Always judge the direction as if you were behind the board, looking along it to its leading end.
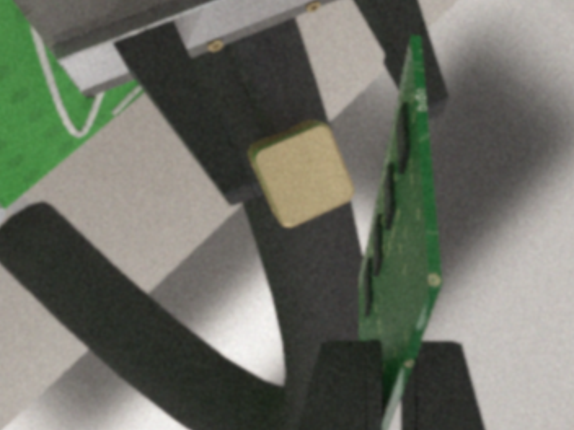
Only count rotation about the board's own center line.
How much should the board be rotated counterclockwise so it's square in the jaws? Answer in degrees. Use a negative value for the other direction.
+9
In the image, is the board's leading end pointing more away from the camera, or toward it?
away
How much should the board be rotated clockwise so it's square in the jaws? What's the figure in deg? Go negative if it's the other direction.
-9
